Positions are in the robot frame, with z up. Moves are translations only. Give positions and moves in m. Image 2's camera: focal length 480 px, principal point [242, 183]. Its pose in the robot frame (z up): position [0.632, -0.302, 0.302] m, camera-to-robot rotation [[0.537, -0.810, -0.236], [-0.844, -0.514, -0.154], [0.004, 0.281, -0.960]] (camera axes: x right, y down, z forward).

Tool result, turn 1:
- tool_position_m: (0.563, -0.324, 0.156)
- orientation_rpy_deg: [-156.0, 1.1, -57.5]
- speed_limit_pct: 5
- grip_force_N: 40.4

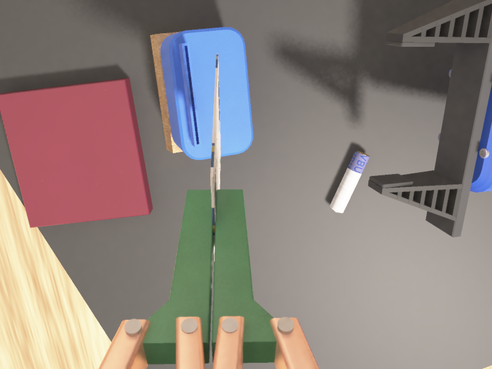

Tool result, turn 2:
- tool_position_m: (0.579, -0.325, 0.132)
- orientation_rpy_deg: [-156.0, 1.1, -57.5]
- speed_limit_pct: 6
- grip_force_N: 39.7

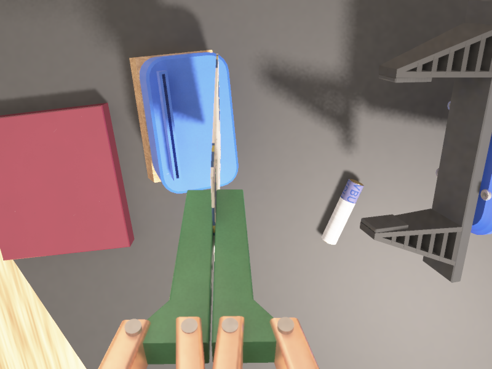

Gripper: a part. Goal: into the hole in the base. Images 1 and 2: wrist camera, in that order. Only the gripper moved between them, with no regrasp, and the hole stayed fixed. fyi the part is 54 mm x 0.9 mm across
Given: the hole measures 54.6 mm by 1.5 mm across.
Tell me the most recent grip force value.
39.7 N
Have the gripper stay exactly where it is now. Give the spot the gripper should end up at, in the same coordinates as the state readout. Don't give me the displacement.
(0.579, -0.325, 0.132)
